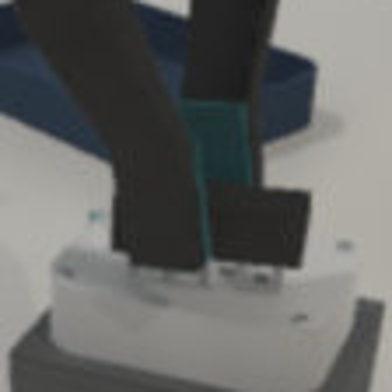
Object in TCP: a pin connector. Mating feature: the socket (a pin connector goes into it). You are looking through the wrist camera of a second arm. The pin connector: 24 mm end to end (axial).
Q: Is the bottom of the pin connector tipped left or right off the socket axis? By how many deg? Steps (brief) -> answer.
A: Bottom at x=203, y=282
20 mm back along its center line: x=210, y=210
If it were straight, that would be at x=209, y=198
The difference has a component of 1.8 px right
At about 4.74 px/mm, that's 1.8 / 4.74 = 0.4 mm
Its back end leans asin(0.4 / 20) = 1° that way, so its bottom points left
Answer: Left, 1 degree

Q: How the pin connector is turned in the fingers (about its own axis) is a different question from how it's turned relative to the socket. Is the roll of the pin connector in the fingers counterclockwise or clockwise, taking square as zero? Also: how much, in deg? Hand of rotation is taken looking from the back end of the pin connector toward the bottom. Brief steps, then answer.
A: Across its bottom, its midline runs from x=126, y=275 to x=280, y=290
Square in the fingers, that would run from x=138, y=254 to x=270, y=312
So it's rolled about 26° counterclockwise
Answer: Counterclockwise, 26 degrees

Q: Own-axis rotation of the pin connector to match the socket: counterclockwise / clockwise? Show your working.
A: Across its bottom, its midline runs from x=126, y=275 to x=280, y=290
Matched to the socket, that would run from x=131, y=263 to x=277, y=303
So it's rolled about 14° counterclockwise
Answer: Clockwise

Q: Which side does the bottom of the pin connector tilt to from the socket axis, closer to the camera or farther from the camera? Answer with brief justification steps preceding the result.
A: If it were straight, the pin connector would be seen about 62° from end-on
It's seen about 49° from end-on
Its back end leans 62 - 49 = 13° closer to the camera, so its bottom points farther from the camera
Answer: Farther

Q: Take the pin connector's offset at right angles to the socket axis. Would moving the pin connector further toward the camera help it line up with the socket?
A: No
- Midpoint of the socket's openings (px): x=194, y=264
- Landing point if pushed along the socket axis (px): x=202, y=288
